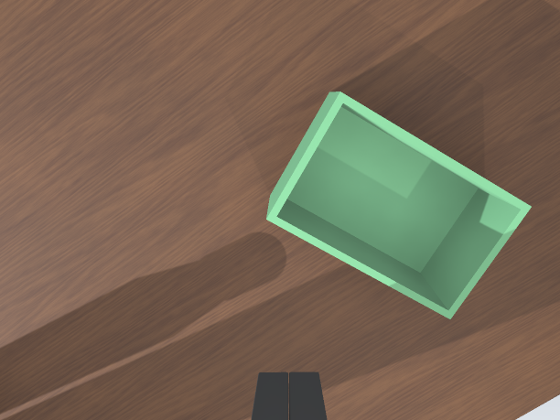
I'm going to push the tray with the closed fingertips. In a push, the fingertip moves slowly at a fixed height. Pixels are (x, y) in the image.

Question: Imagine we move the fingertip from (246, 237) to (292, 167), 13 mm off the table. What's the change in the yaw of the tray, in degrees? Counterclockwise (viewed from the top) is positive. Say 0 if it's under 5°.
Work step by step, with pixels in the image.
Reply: In the image, it goes mostly up.
The center of mass is at (385, 198). Projected to the push's height, it's at (381, 194).
The push's line passes left of the center of mass.
Pushing up, left of the center of mass, turns it clockwise.
Answer: -27
